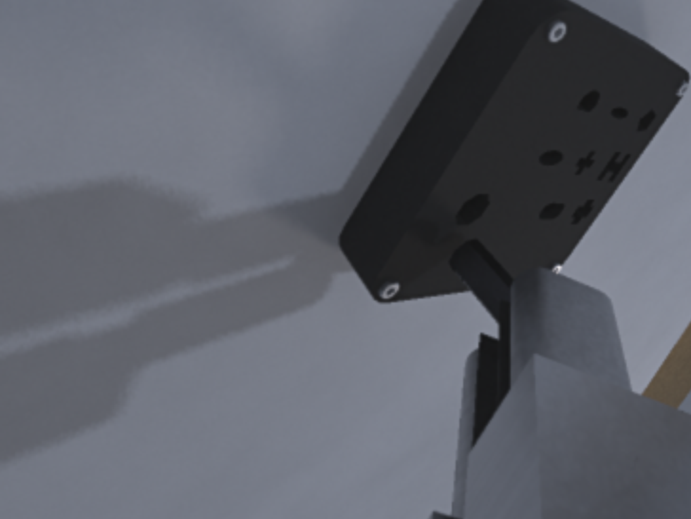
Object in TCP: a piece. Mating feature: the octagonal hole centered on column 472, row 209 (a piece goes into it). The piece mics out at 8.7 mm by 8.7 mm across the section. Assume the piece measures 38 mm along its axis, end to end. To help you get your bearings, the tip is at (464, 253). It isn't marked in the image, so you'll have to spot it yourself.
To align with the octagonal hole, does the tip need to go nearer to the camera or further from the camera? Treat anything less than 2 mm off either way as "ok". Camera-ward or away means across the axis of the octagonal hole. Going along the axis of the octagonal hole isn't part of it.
nearer

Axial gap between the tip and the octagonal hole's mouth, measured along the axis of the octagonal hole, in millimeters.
3.9 mm

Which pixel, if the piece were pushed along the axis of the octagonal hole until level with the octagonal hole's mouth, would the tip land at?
(455, 242)
